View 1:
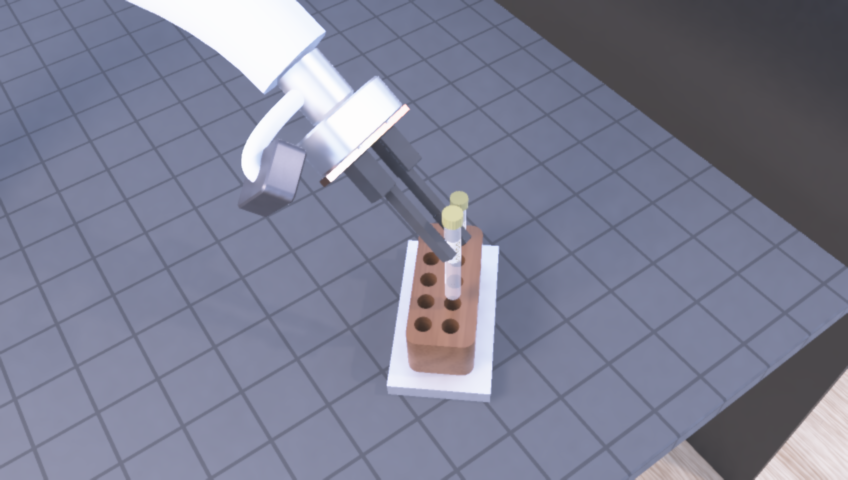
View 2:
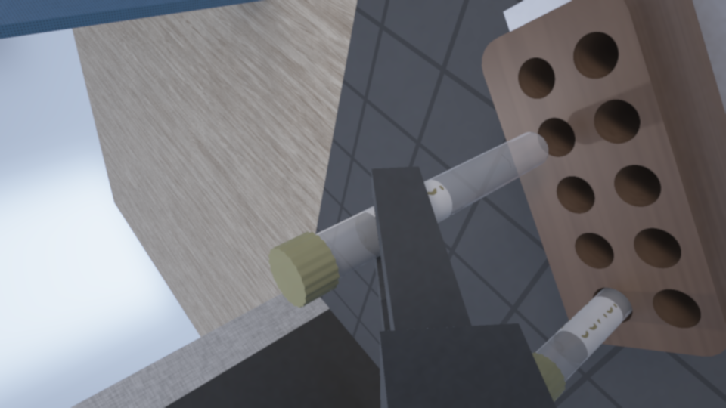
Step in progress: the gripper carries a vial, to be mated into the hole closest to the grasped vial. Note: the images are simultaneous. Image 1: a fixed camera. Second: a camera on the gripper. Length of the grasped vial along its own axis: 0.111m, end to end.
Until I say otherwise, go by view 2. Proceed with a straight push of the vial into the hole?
Yes. It's lined up and straight, so push it straight in.
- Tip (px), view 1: (452, 294)
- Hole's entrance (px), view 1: (452, 303)
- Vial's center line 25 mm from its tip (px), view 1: (452, 277)
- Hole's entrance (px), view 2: (555, 137)
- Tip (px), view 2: (533, 148)
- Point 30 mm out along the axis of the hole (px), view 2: (511, 161)
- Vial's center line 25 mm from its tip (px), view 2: (493, 169)
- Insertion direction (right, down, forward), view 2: [0.75, -0.36, 0.55]
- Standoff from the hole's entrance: 15.0 mm
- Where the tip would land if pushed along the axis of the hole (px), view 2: (554, 137)
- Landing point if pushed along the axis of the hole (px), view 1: (452, 303)
